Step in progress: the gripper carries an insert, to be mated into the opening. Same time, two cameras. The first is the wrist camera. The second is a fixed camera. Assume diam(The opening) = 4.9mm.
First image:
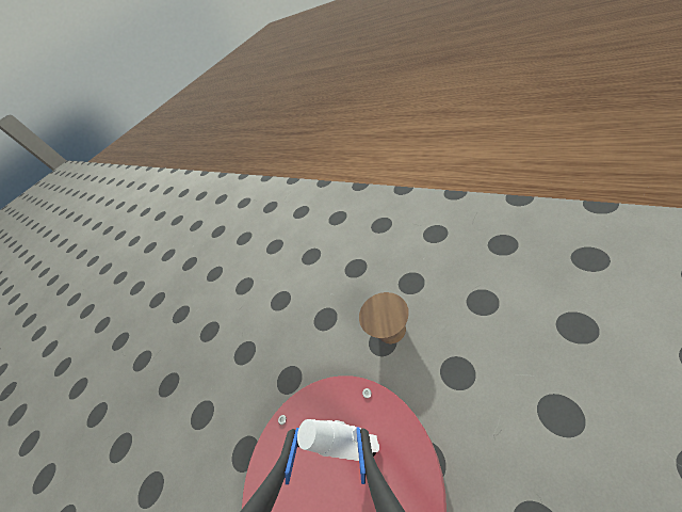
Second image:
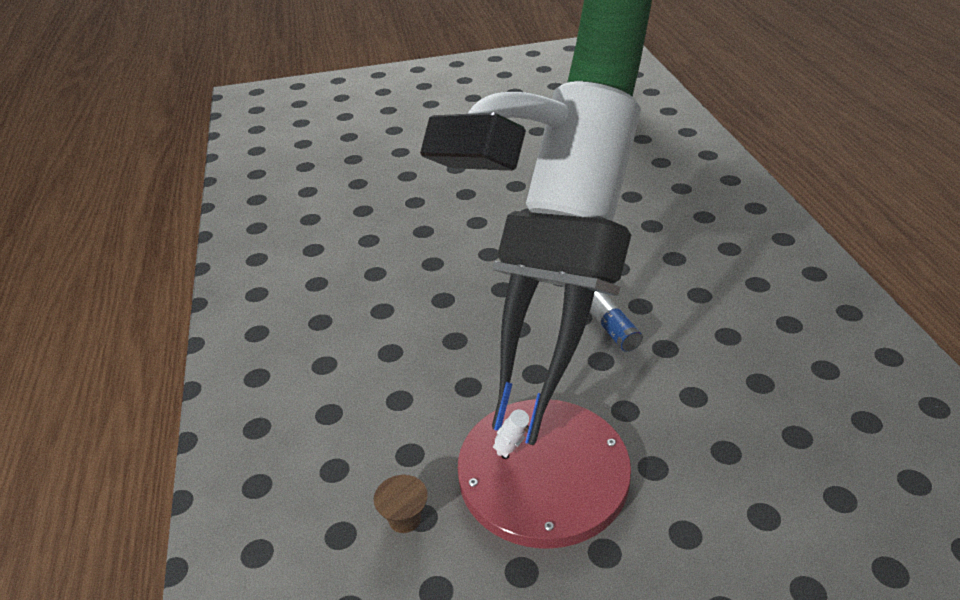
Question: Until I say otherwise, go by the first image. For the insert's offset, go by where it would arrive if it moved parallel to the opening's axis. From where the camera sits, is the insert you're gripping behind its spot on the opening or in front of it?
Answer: In front
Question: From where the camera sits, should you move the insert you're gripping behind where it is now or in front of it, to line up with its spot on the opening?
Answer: Behind
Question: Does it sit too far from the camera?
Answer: No.
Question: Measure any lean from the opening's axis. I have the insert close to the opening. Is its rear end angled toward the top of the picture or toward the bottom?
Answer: Bottom
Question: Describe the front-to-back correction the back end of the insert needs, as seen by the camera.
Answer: Leaning toward the camera
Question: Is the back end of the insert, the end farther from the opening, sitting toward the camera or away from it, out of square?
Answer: Away from it
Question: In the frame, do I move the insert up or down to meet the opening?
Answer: down
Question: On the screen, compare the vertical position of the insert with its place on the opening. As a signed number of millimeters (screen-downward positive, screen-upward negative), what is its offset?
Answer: -2.7 mm
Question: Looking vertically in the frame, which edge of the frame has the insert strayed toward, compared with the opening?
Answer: The top edge
